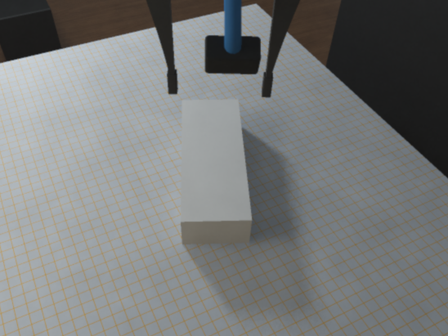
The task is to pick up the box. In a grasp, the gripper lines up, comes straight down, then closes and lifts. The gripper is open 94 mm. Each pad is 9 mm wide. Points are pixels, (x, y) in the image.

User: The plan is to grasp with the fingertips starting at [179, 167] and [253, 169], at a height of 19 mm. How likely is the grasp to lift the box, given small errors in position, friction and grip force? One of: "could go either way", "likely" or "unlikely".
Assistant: likely
